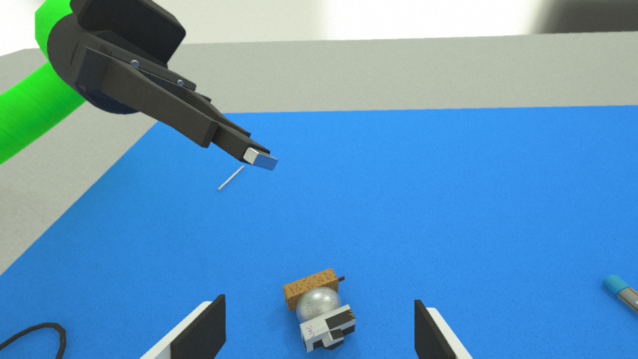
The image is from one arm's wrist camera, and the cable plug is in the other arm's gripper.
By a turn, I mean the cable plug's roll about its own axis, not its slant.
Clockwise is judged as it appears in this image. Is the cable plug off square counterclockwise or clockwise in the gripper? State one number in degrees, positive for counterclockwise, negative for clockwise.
-4
